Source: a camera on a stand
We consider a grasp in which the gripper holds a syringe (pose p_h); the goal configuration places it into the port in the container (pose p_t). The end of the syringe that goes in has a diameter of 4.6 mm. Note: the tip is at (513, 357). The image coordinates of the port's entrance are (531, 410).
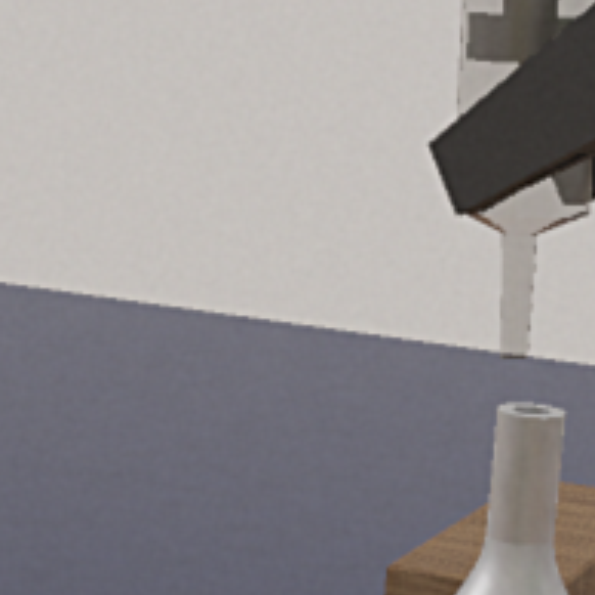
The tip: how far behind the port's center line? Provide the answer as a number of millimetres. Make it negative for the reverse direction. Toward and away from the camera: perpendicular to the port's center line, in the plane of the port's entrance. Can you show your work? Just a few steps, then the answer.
Tip at (513, 357), port at (531, 410)
Gap along the axis ≈ 8.8 mm
Pushed straight in, it lands at (507, 424)
Its miss has a component of 15.9 px toward the viewer
Scale that way ≈ 1.51 px/mm
Offset = 15.9 / 1.51 = 10.5 mm
Final answer: -10.5
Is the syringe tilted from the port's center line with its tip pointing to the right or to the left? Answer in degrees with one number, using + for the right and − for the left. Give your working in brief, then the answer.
Tip at (513, 357)
30 mm back along its center line: (525, 126)
If it were straight, that would be at (534, 127)
The difference has a component of 9.7 px to the left
At about 7.73 px/mm, that's 9.7 / 7.73 = 1.3 mm
Its tail end leans asin(1.3 / 30) = 2° that way, so its tip points to the right
Final answer: 2
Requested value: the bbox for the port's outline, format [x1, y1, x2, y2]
[512, 406, 551, 414]
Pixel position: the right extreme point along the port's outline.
(551, 412)
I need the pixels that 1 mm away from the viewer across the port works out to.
1.5
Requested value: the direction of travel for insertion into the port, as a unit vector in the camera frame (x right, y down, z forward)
[-0.09, 0.99, 0.04]
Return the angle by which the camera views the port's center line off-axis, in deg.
79°
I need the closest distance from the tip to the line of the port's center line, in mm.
10.9 mm
